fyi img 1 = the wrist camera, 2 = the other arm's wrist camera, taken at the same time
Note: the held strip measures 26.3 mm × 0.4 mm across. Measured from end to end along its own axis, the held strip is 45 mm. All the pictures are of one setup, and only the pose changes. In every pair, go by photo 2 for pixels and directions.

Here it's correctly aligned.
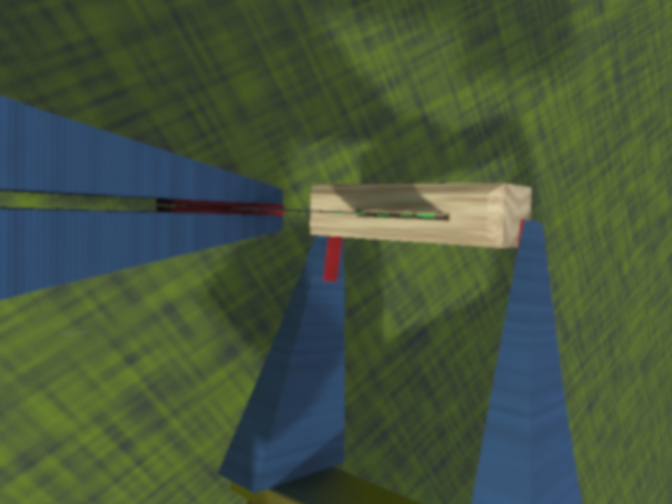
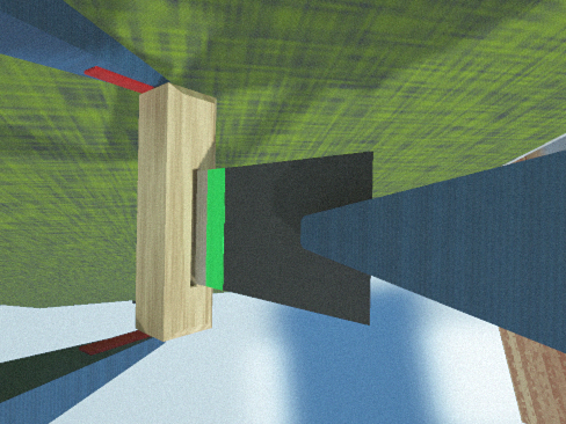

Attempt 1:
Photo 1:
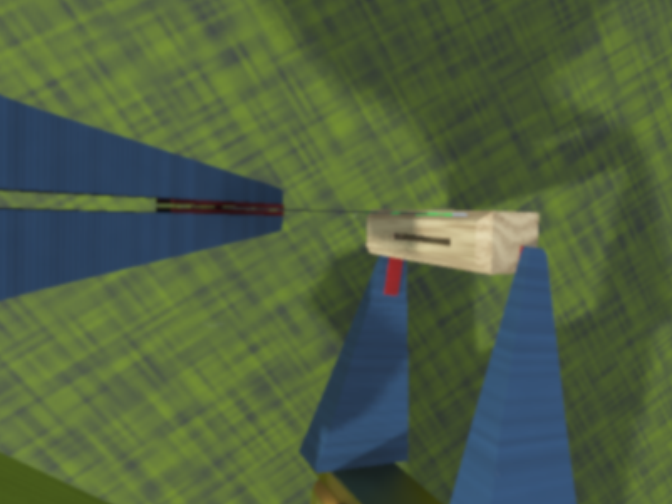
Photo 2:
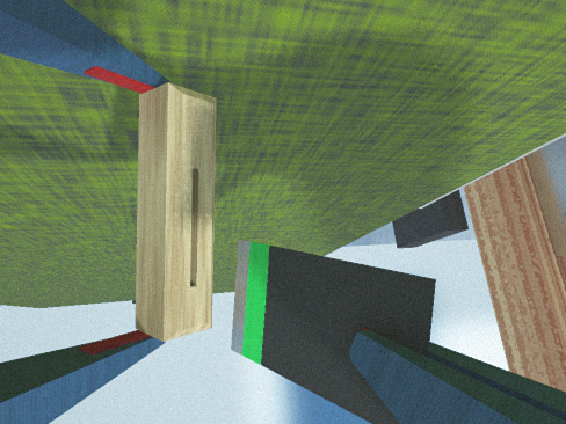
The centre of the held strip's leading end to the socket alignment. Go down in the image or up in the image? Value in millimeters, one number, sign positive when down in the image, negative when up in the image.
-14.0

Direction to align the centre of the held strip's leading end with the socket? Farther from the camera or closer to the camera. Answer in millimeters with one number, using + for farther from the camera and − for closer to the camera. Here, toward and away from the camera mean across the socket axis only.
-9.4

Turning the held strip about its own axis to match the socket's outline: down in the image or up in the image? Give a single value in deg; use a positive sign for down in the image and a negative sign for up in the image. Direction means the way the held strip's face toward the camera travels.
0.0
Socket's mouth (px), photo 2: (195, 227)
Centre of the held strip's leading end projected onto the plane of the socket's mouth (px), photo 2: (215, 289)

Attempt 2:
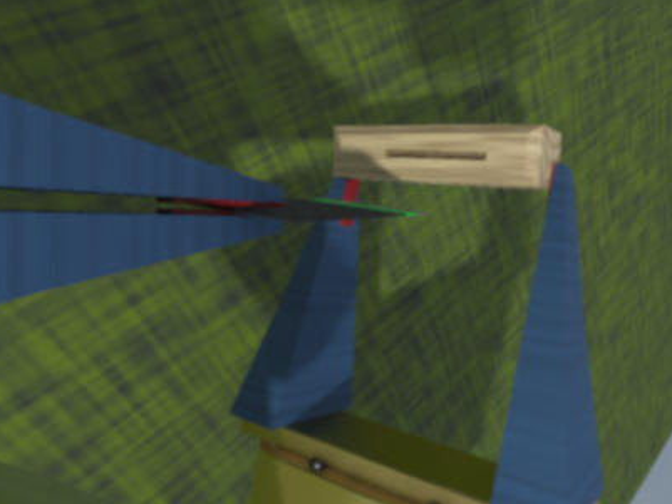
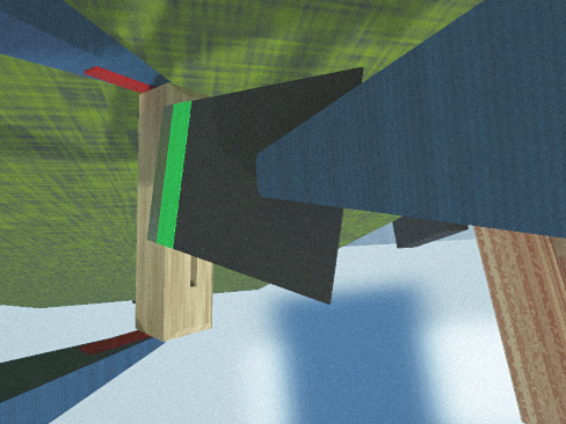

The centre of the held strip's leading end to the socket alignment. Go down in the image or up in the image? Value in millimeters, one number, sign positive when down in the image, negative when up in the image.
11.6

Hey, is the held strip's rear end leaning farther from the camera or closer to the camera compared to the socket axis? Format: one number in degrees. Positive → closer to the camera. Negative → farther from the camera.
2.8

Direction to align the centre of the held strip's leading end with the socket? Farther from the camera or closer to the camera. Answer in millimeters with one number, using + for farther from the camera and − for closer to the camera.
12.6

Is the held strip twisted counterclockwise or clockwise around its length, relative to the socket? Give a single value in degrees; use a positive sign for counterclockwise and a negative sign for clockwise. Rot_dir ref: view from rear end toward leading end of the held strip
-3.4
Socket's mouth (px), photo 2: (195, 227)
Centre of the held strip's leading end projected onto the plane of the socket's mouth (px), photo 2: (142, 175)

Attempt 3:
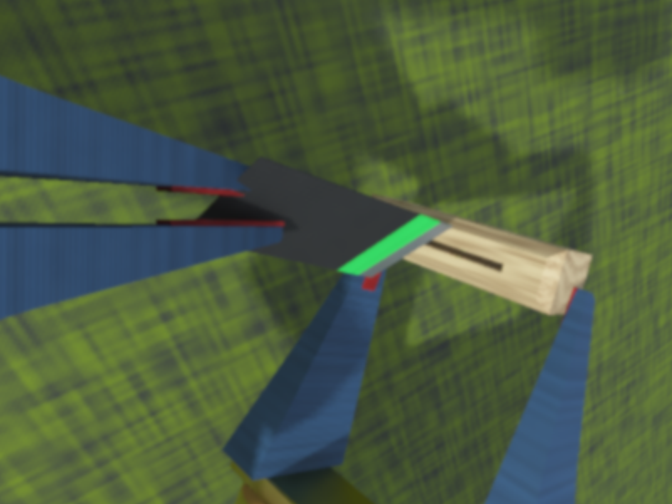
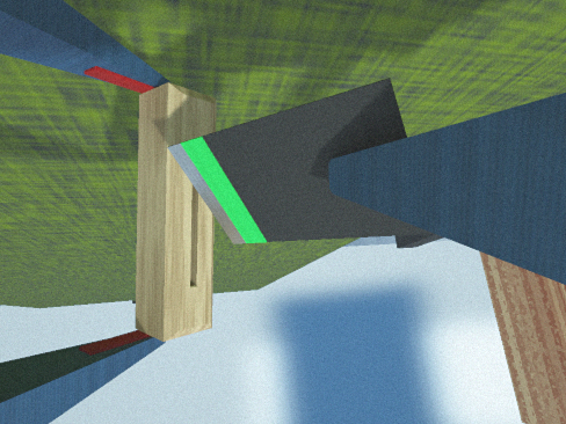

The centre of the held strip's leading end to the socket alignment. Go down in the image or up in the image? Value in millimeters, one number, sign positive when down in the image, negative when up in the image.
6.4

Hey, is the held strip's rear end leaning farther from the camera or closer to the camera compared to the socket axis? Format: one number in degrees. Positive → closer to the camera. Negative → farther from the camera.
-5.7

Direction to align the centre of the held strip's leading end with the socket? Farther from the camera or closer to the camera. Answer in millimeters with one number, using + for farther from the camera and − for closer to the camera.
2.8

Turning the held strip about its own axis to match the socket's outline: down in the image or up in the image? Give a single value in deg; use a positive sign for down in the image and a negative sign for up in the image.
-41.0
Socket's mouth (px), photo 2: (195, 227)
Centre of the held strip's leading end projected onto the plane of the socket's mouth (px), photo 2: (185, 199)
